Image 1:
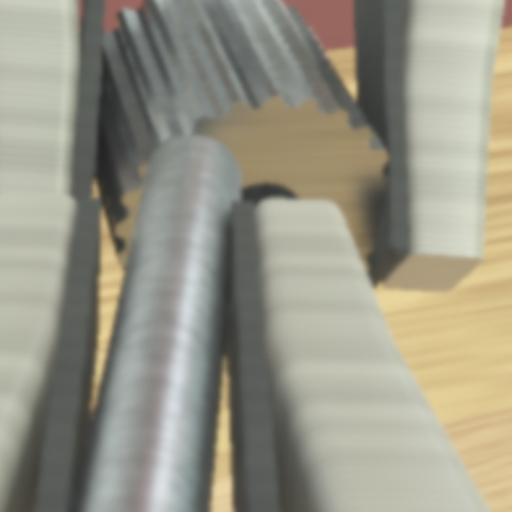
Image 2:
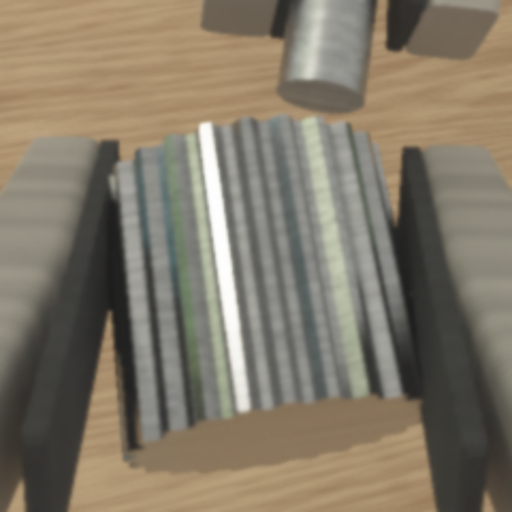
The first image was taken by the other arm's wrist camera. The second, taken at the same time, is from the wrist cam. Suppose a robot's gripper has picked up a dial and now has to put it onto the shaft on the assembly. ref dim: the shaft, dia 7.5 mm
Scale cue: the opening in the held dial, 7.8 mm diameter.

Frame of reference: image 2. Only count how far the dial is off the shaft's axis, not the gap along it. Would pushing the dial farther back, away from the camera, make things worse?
Yes
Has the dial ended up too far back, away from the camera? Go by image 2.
Yes
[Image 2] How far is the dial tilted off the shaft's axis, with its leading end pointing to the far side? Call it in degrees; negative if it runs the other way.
+5
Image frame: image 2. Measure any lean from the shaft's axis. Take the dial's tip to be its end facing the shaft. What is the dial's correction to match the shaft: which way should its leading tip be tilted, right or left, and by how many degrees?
Right, 18 degrees
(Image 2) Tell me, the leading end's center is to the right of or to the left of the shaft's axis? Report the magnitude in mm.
6 mm left
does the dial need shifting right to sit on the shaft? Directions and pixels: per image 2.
yes
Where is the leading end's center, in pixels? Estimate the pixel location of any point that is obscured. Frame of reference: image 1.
(258, 221)
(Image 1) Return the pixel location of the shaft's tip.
(193, 178)
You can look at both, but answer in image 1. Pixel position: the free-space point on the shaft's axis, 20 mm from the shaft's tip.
(210, 70)
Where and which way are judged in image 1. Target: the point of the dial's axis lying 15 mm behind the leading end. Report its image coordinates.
(215, 124)
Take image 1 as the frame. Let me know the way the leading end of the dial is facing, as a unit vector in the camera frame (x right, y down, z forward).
[0.23, 0.43, -0.87]
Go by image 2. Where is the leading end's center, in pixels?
(241, 176)
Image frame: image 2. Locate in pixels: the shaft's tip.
(320, 96)
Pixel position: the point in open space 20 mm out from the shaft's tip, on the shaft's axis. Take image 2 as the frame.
(284, 342)
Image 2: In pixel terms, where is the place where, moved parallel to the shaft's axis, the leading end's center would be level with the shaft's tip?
(252, 113)
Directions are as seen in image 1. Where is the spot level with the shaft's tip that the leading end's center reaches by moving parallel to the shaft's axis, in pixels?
(255, 259)
